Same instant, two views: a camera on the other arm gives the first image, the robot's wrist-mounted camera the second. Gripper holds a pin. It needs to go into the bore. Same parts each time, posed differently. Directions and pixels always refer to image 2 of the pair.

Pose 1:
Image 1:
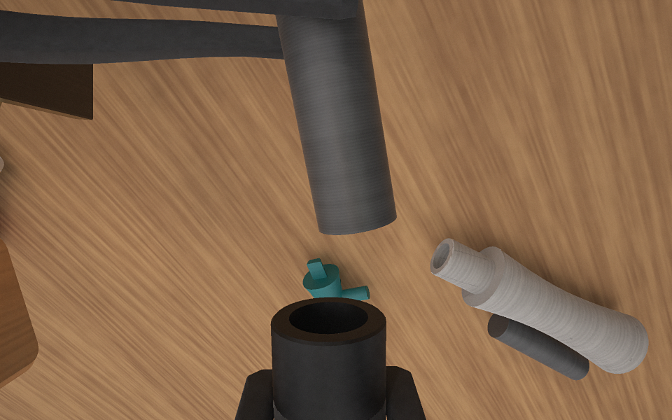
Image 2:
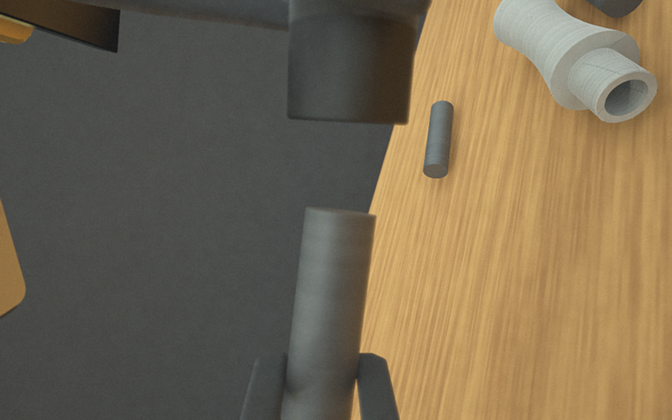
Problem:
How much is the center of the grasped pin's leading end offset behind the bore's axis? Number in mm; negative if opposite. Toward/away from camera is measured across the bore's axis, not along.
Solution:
5
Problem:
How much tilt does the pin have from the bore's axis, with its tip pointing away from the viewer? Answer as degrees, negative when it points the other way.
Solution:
10
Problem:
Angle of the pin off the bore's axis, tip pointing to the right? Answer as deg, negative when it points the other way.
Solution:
4
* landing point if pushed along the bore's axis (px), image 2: (346, 122)
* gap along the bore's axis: 16 mm

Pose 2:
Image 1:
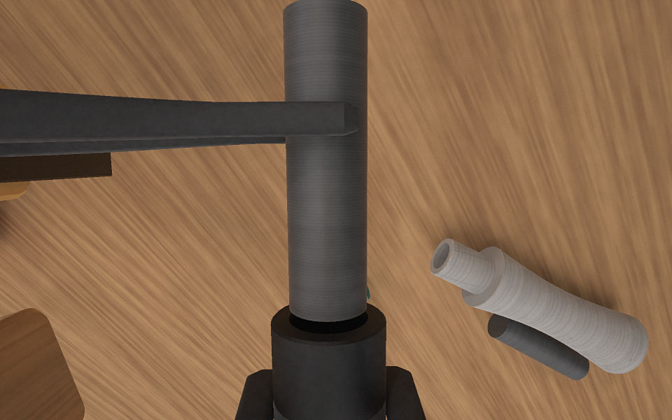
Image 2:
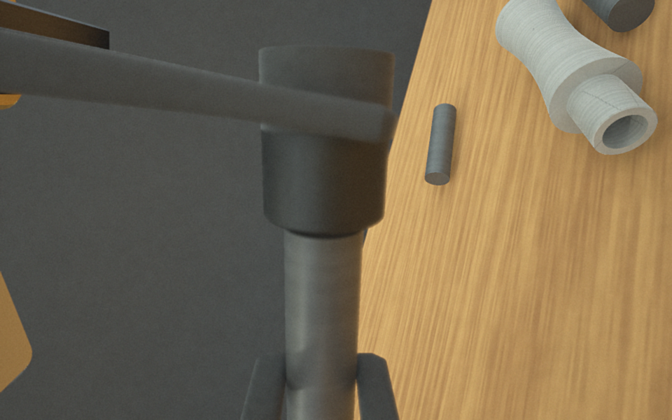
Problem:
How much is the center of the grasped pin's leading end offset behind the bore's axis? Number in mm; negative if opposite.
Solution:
0
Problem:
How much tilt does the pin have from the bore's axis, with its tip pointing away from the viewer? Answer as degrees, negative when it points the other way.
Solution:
0
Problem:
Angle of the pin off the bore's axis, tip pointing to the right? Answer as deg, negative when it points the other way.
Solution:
0
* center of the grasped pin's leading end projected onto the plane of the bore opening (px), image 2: (324, 213)
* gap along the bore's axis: 2 mm

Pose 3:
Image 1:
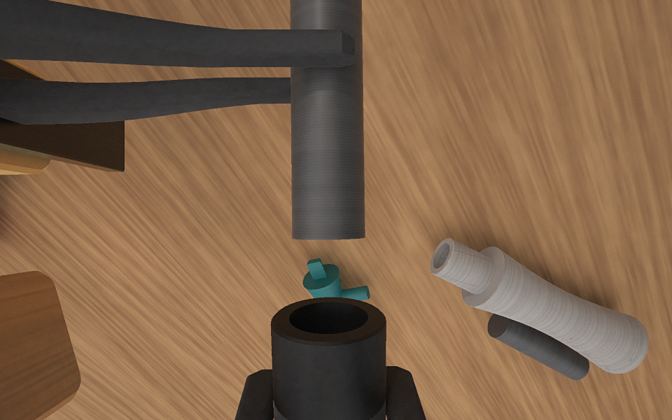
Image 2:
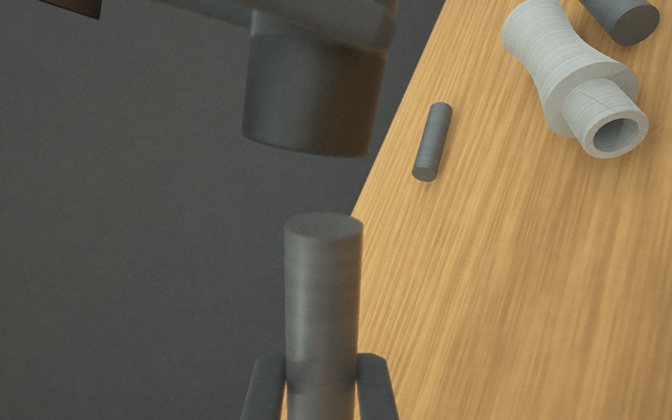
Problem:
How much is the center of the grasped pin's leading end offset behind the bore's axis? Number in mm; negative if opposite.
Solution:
0
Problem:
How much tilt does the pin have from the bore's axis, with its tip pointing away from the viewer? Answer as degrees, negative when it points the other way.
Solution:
0
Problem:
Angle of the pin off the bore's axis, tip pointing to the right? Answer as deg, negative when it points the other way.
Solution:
-8
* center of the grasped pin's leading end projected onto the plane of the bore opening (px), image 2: (337, 149)
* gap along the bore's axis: 12 mm

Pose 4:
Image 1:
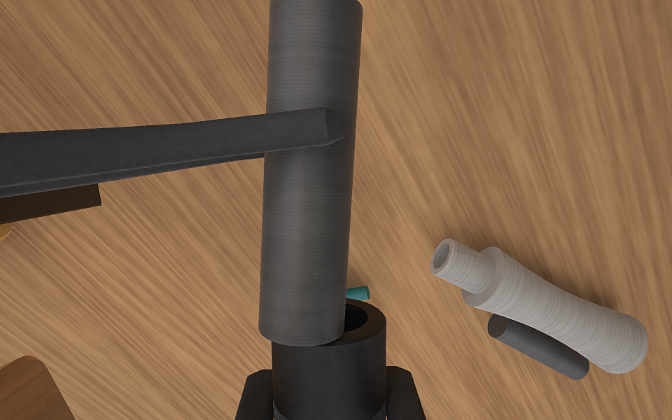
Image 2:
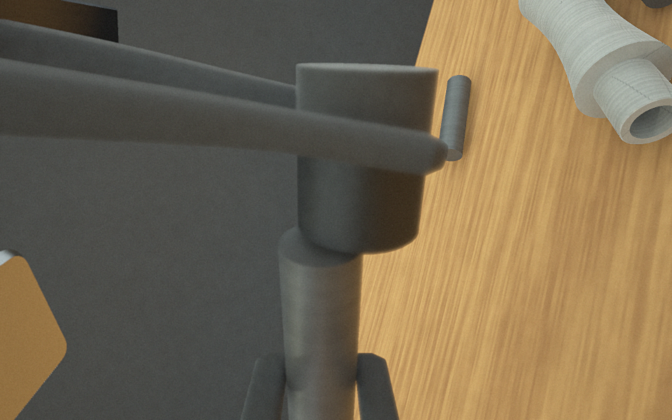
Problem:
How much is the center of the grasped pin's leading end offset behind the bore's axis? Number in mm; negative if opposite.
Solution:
-4
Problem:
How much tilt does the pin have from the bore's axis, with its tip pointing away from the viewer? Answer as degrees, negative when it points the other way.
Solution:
-4
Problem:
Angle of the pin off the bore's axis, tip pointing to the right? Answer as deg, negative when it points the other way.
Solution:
-1
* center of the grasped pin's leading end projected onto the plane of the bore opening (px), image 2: (321, 237)
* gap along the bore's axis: 1 mm

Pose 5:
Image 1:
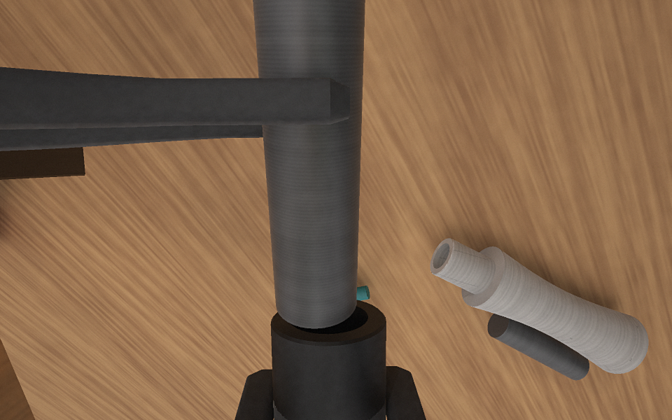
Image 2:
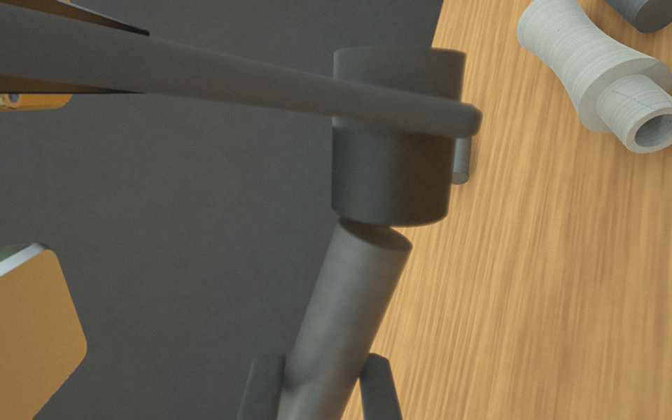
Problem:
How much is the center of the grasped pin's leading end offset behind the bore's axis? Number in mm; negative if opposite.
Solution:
-2
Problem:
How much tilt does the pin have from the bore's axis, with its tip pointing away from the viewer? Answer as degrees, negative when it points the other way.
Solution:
2
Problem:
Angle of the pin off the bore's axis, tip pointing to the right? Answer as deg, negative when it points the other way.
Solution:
17
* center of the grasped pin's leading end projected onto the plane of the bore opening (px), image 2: (376, 212)
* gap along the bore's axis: 4 mm
